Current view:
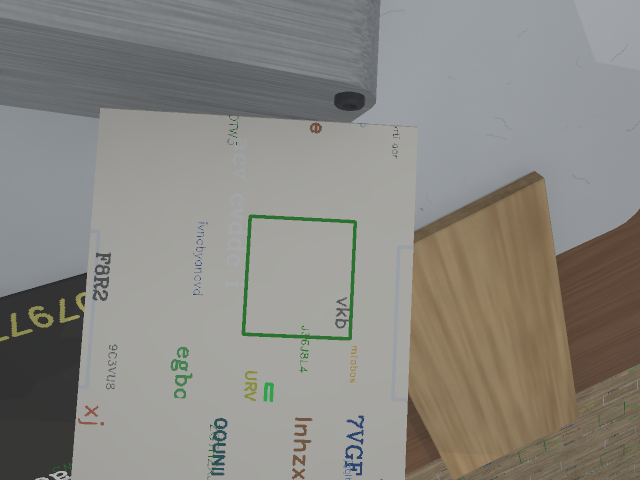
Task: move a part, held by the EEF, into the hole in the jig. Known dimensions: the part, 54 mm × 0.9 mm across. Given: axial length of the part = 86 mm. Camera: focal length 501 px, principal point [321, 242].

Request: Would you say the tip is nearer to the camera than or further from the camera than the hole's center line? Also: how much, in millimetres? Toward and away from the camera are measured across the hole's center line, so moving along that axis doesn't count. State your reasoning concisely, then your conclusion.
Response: Tip at [261, 117], hole at [173, 98]
Gap along the axis ≈ 3.1 mm
Pushed straight in, it lands at [262, 99]
Its miss has a component of 9.7 px nearer to the camera
Scale that way ≈ 1.9 px/mm
Offset = 9.7 / 1.9 = 5.1 mm
Final answer: nearer, 5.1 mm
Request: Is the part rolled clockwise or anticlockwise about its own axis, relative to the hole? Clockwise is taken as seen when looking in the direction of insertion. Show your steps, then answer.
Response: Across its tip, its midline runs from [109, 108] to [409, 126]
Matched to the hole, that would run from [98, 92] to [394, 138]
So it's rolled about 17° anticlockwise
Final answer: anticlockwise
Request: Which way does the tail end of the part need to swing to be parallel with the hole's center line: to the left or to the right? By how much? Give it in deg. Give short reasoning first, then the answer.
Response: Tip at [261, 117]
50 mm back along its center line: [244, 414]
If it were straight, that would be at [244, 414]
The difference has a component of 0.0 px to the right
At about 6.11 px/mm, that's 0.0 / 6.11 = 0.0 mm
Its tail end leans asin(0.0 / 50) = 0° that way
Final answer: 0°
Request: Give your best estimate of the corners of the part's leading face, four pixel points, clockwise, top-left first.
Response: [108, 107], [409, 125], [408, 127], [110, 109]
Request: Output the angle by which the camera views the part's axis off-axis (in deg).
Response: 73°
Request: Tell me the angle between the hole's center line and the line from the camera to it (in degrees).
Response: 72°
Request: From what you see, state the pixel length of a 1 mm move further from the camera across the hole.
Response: 1.9
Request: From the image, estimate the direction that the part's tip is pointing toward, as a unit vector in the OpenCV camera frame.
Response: [0.05, -1.00, 0.06]
